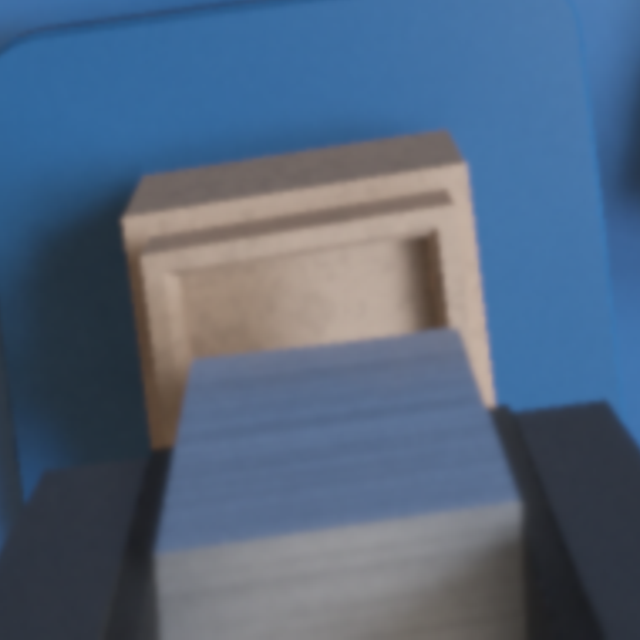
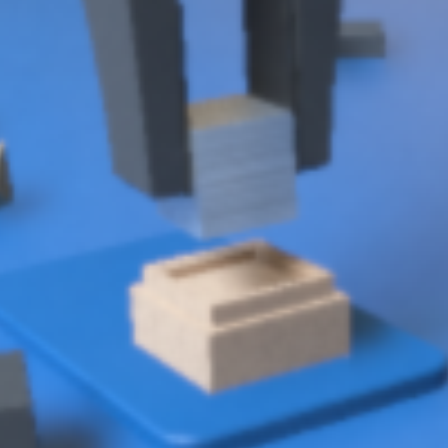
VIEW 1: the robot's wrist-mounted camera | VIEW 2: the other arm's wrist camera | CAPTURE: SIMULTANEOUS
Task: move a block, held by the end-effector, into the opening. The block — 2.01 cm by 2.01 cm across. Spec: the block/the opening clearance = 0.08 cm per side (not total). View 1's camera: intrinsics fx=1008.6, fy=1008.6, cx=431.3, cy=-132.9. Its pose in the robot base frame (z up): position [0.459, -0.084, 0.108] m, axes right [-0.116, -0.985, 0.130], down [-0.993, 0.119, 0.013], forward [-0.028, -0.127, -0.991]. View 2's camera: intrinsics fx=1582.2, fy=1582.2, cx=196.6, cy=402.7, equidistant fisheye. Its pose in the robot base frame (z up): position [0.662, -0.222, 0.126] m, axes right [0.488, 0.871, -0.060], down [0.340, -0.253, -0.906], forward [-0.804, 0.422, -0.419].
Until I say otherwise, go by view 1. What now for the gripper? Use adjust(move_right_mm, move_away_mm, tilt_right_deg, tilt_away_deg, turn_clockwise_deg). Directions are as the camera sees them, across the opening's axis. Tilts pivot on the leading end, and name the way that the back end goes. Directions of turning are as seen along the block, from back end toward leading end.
adjust(-0.9, -1.4, -1, -1, -4)
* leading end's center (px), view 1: [335, 473]
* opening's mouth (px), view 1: [319, 382]
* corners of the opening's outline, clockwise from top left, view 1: [176, 281], [428, 238], [457, 480], [208, 530]
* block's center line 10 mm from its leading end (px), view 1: [341, 566]
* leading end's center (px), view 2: [226, 216]
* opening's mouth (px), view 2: [236, 270]
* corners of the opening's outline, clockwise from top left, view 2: [160, 267], [255, 244], [314, 273], [215, 299]
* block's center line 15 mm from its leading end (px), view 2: [221, 140]
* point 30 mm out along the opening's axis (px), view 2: [228, 119]
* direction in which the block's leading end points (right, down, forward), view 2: [0.07, 0.91, 0.41]
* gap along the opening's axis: 10.8 mm
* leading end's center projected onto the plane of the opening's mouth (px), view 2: [229, 269]
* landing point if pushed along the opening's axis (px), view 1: [330, 397]
